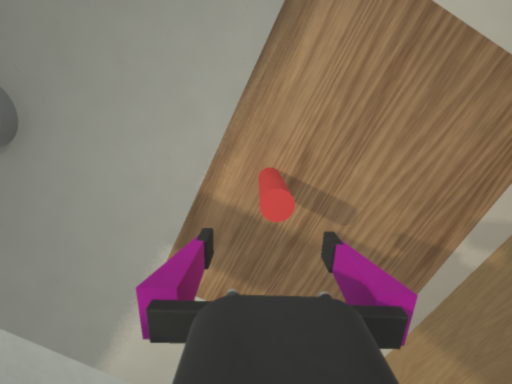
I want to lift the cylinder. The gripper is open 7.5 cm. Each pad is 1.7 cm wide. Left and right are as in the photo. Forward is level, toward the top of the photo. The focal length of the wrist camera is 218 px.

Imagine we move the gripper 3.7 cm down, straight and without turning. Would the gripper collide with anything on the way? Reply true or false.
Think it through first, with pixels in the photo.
Path of the gripper's tip: (267, 243) to (265, 221)
Height above the table: 15.3 cm to 11.5 cm
Nothing is in the way.
Answer: false

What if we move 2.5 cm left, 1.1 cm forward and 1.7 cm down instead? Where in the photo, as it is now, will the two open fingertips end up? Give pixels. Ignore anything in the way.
(184, 217) and (284, 220)

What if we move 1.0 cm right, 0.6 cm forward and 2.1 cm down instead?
(231, 221) and (327, 224)

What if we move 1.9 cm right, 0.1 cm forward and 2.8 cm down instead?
(243, 223) and (335, 226)

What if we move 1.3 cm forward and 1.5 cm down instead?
(216, 215) and (317, 218)
